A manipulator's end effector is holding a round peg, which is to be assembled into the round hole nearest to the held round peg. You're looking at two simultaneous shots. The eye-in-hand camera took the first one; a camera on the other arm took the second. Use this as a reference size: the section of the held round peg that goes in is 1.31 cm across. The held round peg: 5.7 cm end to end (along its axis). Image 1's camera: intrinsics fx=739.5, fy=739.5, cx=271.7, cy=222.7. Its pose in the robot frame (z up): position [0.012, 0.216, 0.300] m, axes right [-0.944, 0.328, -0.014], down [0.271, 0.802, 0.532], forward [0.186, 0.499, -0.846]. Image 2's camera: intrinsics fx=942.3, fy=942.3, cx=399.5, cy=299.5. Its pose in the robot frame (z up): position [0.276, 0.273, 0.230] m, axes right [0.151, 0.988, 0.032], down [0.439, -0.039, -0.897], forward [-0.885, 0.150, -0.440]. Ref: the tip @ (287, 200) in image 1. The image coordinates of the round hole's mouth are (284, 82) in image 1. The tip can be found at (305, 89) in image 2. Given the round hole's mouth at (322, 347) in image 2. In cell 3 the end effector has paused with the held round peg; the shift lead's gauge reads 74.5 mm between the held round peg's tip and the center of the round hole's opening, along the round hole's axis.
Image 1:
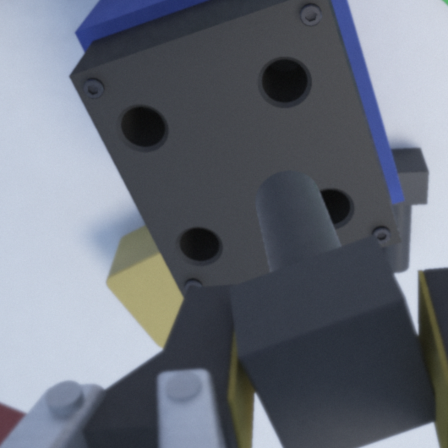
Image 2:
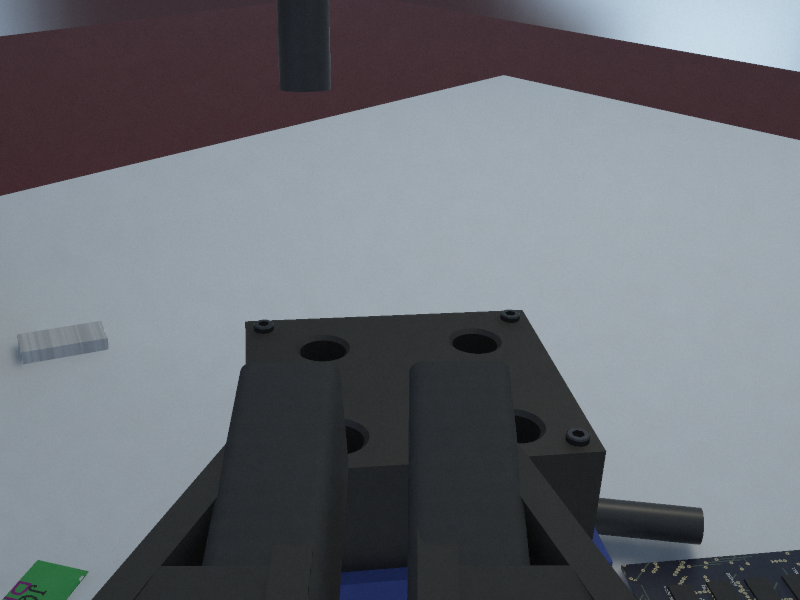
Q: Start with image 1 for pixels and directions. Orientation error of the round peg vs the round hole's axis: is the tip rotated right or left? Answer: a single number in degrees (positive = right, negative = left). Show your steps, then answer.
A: Tip at (287, 200)
50 mm back along its center line: (337, 360)
If it were straight, that would be at (288, 376)
The difference has a component of 48.1 px right
At about 7.02 px/mm, that's 48.1 / 7.02 = 6.9 mm
Its rear end leans asin(6.9 / 50) = 8° that way, so its tip points left
Answer: -8
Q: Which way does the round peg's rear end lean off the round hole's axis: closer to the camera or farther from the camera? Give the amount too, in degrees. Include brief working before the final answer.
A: If it were straight, the round peg would be seen about 30° from end-on
It's seen about 28° from end-on
Its rear end leans 30 - 28 = 2° closer to the camera, so its tip points farther from the camera
Answer: 2° closer
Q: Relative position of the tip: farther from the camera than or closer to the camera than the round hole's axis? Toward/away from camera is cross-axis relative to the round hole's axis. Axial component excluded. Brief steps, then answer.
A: Image 1: tip at (287, 200), round hole at (284, 82)
Image 2: tip at (305, 89), round hole at (322, 347)
Let g be the gap along the axis, d the offset away from image 1's camera, and s the offset to the right in image 1
s ≈ 0.6 mm
In image 1 it looks 23.1 mm out along the axis: 0.37 g + 0.93 d = 23.1
In image 2 it looks 65.9 mm out along the axis: 0.87 g - 0.12 d + 0.47 s = 65.9
Solving: g = 74.7 mm, d = -4.9 mm
Answer: closer
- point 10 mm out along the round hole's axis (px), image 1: (284, 96)
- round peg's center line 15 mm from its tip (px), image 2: (303, 28)
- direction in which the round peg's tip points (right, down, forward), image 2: [0.00, 0.95, 0.31]
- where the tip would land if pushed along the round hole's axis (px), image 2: (308, 345)
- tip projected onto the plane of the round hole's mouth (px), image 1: (286, 68)
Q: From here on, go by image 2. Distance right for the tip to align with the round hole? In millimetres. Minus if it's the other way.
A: 4.1
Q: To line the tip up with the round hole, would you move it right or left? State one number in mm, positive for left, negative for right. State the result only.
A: -4.1
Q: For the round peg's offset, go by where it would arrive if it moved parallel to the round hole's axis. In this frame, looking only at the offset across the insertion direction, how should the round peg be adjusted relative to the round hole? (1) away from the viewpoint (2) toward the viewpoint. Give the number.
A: 2
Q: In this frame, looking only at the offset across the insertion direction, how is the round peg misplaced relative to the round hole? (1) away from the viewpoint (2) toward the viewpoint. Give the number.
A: 1
